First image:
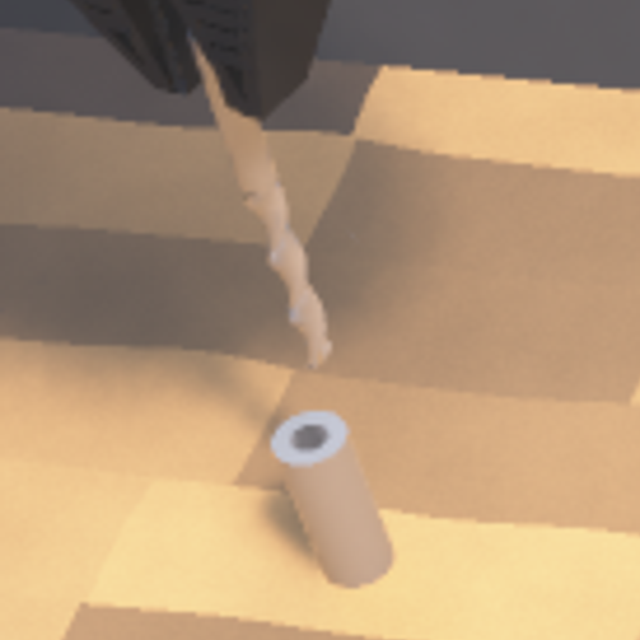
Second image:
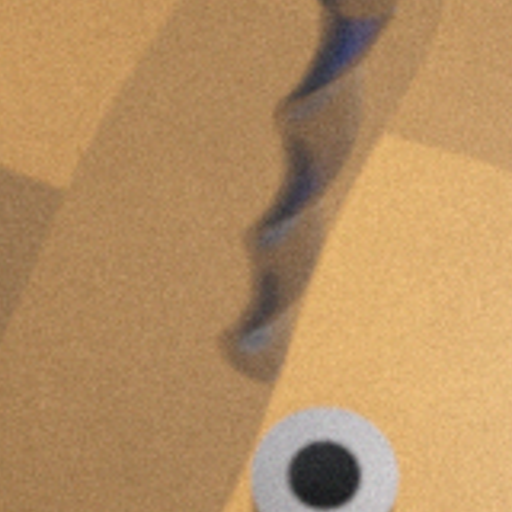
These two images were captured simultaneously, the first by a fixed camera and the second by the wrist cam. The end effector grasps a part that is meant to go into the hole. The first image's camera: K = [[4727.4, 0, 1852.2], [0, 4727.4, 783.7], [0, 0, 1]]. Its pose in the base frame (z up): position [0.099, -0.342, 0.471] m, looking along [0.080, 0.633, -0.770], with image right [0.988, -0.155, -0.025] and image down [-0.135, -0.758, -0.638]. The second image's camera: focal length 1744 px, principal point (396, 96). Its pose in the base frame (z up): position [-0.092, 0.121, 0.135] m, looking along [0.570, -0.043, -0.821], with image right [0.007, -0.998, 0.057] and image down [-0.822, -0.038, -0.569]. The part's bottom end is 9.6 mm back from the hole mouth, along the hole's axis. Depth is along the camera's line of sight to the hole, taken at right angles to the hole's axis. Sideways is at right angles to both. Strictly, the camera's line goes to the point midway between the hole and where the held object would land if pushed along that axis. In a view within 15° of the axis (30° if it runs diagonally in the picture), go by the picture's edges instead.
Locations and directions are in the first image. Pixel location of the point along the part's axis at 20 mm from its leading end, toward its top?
(286, 261)
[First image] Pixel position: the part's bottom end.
(319, 355)
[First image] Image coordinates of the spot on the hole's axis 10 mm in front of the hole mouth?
(288, 384)
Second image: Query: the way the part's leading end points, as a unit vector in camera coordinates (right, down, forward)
[-0.21, 0.61, 0.76]
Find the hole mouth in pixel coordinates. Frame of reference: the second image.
(324, 475)
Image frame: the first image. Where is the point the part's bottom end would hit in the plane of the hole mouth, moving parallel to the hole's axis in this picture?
(339, 406)
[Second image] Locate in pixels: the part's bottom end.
(247, 359)
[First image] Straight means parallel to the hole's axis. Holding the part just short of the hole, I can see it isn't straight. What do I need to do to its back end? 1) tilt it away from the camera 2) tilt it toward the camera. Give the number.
1
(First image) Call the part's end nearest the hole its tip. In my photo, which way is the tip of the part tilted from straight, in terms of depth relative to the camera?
Away from the camera
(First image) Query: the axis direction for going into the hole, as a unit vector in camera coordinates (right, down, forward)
[0.02, 0.64, 0.77]
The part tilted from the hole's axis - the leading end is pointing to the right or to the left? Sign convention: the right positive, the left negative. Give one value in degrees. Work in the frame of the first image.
-1
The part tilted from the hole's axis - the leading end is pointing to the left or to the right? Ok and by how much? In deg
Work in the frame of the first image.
1 degree left
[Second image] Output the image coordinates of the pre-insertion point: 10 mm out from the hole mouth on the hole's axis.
(328, 412)
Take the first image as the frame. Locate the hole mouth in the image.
(309, 437)
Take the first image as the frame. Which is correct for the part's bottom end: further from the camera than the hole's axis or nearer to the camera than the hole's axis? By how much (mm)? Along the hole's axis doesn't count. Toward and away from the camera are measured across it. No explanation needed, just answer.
3.9 mm further
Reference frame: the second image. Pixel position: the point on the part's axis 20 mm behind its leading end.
(298, 179)
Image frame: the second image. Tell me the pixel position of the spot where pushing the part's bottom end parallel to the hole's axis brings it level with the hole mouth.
(249, 422)
